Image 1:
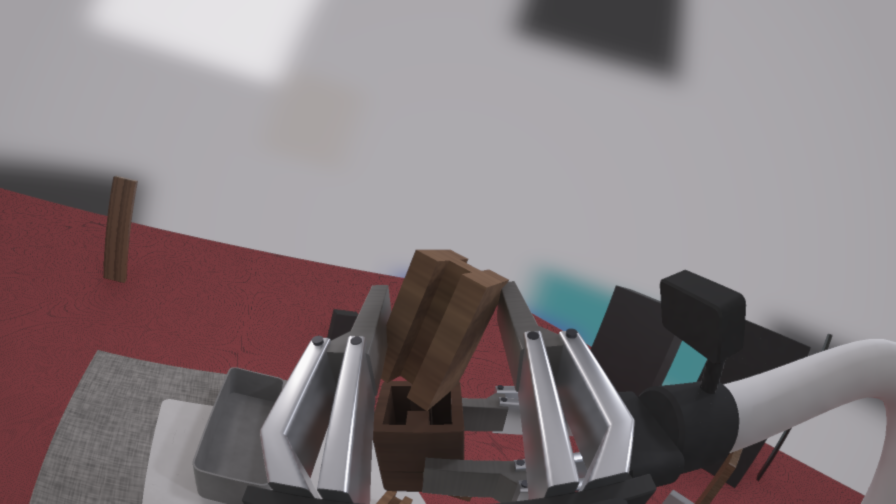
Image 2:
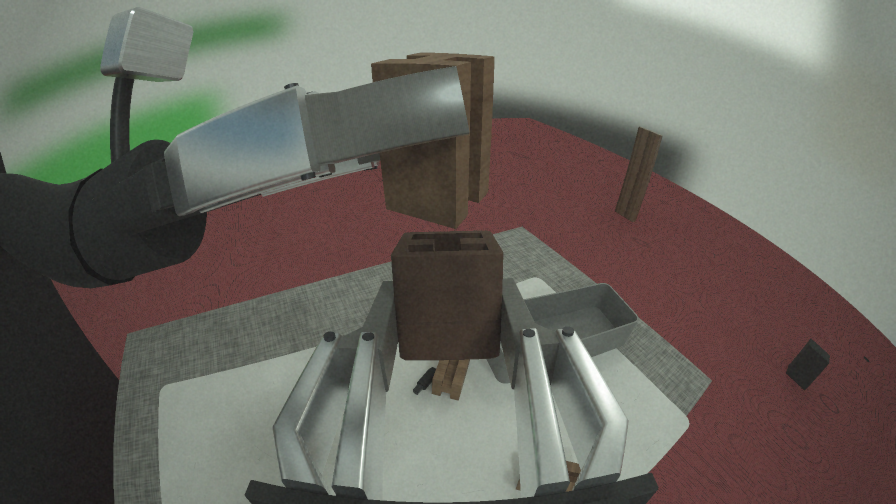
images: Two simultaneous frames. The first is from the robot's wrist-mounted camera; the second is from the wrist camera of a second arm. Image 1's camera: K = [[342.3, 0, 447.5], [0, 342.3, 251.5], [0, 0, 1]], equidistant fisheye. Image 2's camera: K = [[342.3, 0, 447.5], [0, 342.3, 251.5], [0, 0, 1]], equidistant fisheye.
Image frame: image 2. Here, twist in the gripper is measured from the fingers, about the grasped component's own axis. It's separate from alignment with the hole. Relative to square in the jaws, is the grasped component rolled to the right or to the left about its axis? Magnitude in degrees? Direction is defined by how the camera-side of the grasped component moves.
28 deg left
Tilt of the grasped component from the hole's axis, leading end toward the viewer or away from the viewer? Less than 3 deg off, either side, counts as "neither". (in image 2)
Away
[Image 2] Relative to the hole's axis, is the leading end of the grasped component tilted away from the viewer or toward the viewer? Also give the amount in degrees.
24 deg away
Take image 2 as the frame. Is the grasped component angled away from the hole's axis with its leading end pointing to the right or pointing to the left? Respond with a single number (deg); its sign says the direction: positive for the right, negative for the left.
0
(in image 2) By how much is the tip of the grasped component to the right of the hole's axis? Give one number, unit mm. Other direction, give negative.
-3
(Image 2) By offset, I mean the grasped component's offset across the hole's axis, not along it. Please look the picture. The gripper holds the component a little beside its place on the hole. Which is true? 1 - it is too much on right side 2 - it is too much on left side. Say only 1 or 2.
2
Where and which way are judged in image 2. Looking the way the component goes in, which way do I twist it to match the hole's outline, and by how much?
Counterclockwise, 28°
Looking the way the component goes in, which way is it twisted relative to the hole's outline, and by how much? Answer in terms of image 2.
Clockwise, 28°
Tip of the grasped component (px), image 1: (415, 378)
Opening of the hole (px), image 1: (419, 404)
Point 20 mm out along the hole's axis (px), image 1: (416, 374)
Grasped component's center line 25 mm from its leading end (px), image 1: (433, 339)
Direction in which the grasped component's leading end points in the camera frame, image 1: [-0.38, 0.91, 0.19]
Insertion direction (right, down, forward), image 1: [0.03, 0.97, 0.22]
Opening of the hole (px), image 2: (447, 241)
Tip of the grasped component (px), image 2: (438, 199)
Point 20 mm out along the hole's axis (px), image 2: (446, 199)
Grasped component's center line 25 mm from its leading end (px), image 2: (437, 150)
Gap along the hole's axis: 20 mm
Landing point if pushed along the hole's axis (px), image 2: (440, 241)
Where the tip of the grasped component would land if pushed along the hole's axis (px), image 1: (418, 407)
